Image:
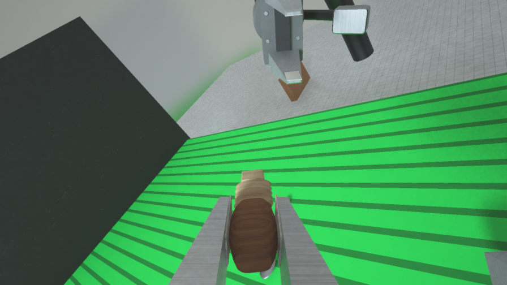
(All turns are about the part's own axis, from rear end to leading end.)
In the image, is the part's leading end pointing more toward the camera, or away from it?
away
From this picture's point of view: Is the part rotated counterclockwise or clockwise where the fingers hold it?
counterclockwise
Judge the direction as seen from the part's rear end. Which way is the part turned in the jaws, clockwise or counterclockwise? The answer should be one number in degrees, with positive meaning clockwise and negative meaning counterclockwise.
-8
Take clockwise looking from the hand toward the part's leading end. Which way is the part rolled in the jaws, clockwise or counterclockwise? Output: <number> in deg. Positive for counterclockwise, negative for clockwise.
8
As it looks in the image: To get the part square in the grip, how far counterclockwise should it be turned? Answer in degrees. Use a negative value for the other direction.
-8
